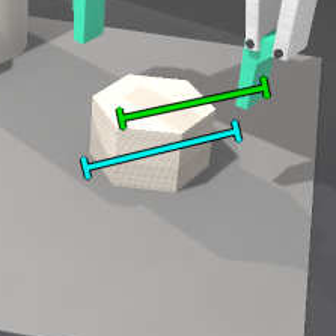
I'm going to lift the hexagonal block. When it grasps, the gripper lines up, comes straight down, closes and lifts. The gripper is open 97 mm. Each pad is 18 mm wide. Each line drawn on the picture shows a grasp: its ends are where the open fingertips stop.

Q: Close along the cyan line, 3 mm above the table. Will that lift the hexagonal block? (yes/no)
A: yes
